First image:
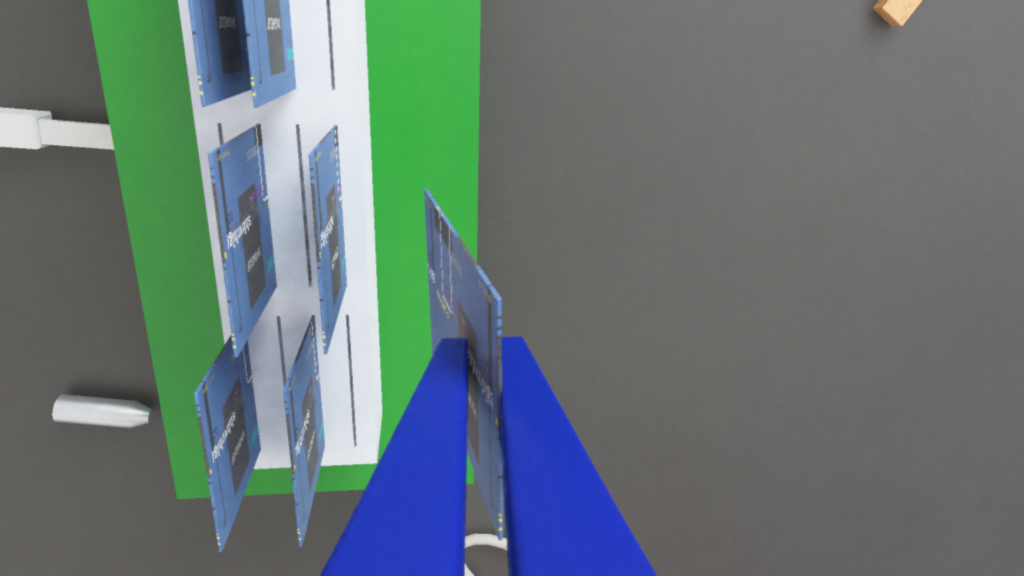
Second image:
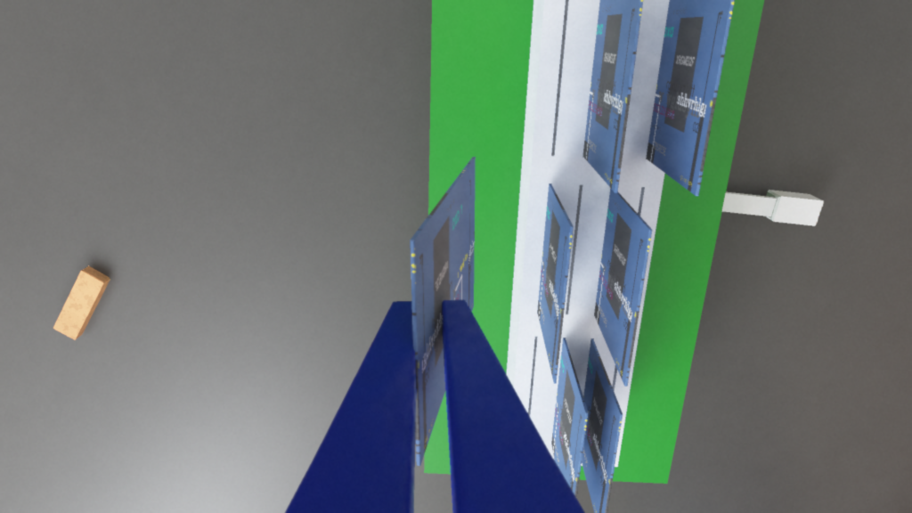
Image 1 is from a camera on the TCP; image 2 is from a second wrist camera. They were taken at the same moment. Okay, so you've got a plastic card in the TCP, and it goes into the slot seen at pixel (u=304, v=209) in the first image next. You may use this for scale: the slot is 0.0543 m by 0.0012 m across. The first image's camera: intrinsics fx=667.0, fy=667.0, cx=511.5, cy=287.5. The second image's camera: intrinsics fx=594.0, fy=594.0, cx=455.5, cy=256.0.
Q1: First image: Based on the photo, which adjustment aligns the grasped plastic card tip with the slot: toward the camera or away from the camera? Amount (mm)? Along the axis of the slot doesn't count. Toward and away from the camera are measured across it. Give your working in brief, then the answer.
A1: The first image: tip at (429, 275), slot at (304, 209)
The second image: tip at (473, 234), slot at (573, 252)
Let g be the gap along the axis, d the offset away from the first image's camera, and s the offset to the right in the first image
s ≈ 42.4 mm
In the first image it looks -2.9 mm out along the axis: 0.3 g + 0.91 d - 0.29 s = -2.9
In the second image it looks -19.5 mm out along the axis: 0.38 g - 0.65 d - 0.65 s = -19.5
Solving: g = 24.9 mm, d = 2.1 mm
=> toward, 2.1 mm

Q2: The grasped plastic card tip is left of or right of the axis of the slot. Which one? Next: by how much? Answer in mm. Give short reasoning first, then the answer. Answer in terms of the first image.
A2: Tip at (429, 275), slot at (304, 209)
Gap along the axis ≈ 25.0 mm
Pushed straight in, it lands at (428, 250)
Its miss has a component of 130.6 px right
Scale that way ≈ 3.08 px/mm
Offset = 130.6 / 3.08 = 42.4 mm
=> right, 42.4 mm

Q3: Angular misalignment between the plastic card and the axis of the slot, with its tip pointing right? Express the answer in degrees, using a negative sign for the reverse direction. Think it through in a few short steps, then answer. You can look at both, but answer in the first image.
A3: Tip at (429, 275)
50 mm back along its center line: (462, 346)
If it were straight, that would be at (431, 348)
The difference has a component of 29.1 px right
At about 4.17 px/mm, that's 29.1 / 4.17 = 7.0 mm
Its back end leans asin(7.0 / 50) = 8° that way, so its tip points left
=> -8

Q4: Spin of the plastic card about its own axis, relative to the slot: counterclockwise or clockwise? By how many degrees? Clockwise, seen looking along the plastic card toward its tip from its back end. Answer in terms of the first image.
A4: counterclockwise, 2°
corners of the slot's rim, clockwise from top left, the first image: (295, 127), (299, 127), (312, 284), (308, 284)
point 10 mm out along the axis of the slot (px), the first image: (299, 217)
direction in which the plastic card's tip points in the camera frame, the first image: [-0.27, -0.36, 0.89]
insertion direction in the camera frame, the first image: [-0.13, -0.36, 0.92]
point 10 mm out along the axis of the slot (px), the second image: (578, 261)
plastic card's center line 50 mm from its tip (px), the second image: (446, 293)
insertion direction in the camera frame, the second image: [0.02, -0.36, 0.93]
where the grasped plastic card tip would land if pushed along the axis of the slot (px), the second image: (473, 213)

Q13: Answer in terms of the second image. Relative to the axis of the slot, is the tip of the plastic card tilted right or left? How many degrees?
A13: right, 8°

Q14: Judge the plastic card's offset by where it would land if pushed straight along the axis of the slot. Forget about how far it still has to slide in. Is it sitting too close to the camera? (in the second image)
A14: Yes

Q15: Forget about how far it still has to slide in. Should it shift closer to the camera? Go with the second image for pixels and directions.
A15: No
